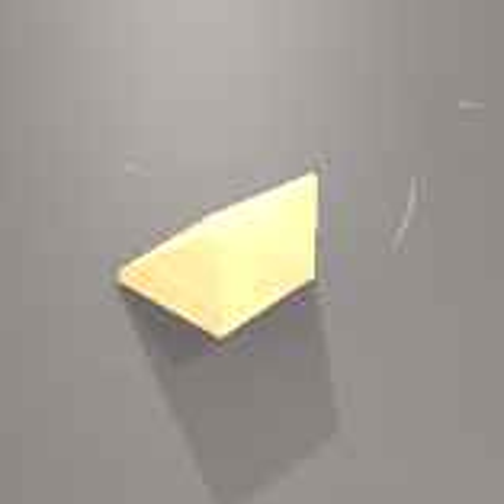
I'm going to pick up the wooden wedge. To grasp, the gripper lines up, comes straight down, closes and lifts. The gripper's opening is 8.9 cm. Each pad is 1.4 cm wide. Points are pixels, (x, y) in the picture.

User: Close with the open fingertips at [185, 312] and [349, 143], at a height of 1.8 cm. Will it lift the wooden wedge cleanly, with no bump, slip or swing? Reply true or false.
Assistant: true
